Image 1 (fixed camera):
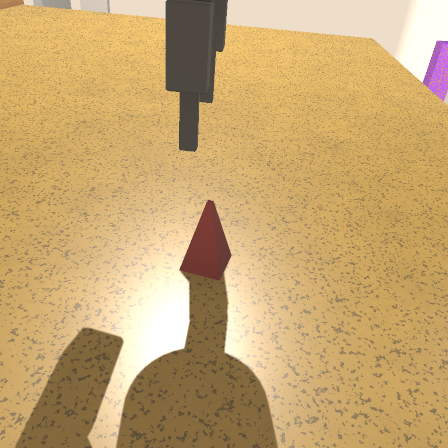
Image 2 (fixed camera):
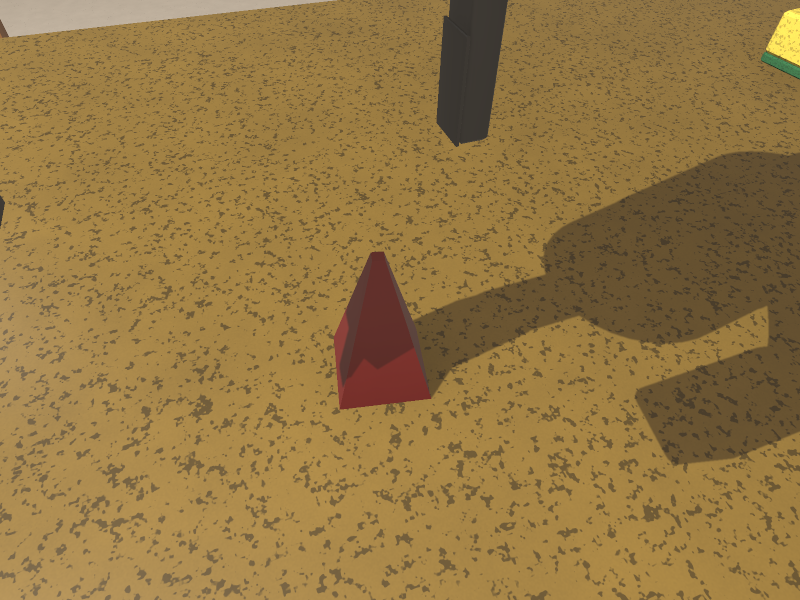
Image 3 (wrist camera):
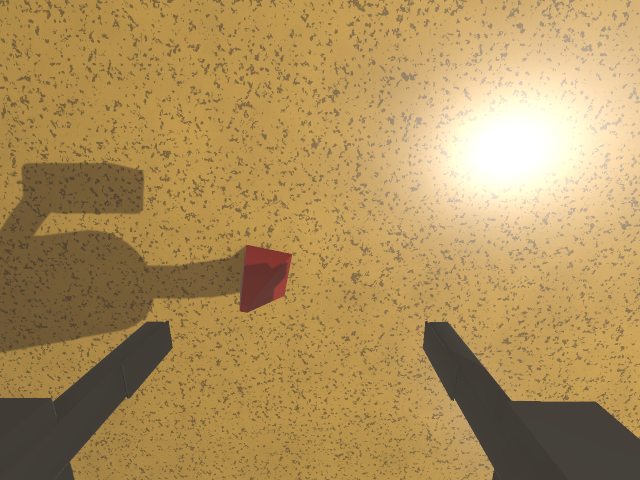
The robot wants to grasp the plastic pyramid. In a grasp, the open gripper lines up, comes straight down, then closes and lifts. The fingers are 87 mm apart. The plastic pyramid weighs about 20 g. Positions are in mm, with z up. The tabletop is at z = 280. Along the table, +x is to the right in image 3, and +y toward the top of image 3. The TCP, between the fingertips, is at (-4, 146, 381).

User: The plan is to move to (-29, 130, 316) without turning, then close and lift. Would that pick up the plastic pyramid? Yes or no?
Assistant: Yes

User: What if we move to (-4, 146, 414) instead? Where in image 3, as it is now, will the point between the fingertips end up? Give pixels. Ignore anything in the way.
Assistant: (282, 415)

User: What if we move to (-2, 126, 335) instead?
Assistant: (310, 318)

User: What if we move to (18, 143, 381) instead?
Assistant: (361, 343)
